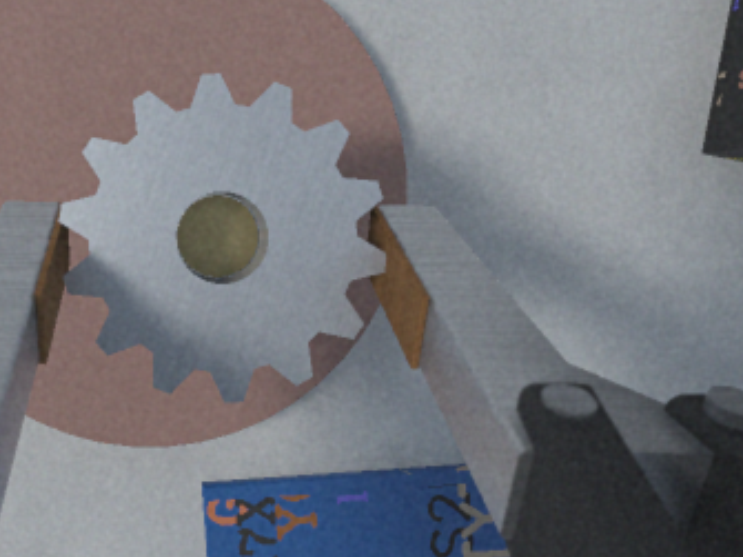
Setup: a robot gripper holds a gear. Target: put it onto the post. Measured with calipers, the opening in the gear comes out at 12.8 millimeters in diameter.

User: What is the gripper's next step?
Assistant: It's lined up and straight, so slide it straight on.

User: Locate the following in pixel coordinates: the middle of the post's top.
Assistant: (217, 236)

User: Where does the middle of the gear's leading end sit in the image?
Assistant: (217, 236)

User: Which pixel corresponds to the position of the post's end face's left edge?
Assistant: (176, 236)

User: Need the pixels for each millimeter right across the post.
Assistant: 6.5

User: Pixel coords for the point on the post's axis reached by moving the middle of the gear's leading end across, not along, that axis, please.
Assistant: (217, 236)

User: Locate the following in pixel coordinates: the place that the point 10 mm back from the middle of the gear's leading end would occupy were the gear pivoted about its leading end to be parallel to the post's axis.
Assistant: (222, 237)

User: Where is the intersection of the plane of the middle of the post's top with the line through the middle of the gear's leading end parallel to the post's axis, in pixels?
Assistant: (217, 235)
